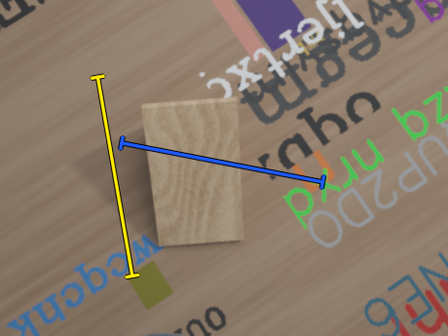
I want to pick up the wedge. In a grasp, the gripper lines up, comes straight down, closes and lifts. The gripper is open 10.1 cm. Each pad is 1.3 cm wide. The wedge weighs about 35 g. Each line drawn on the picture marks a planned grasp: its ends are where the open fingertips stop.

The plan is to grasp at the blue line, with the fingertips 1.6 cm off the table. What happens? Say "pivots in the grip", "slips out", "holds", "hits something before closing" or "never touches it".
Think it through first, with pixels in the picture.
Open fingertips: (121, 142) and (322, 181)
Way in: clear.
The fingers overlap it by 1.7 cm from their tips.
Width at the pads: 4.4 cm
Once gripped, the pads press on it about 10° from head-on.
Weight: about 35 g
Center of mass: (194, 159), 0.2 cm horizontally from the middle of where it's gripped
The pads can hold that.
Answer: holds
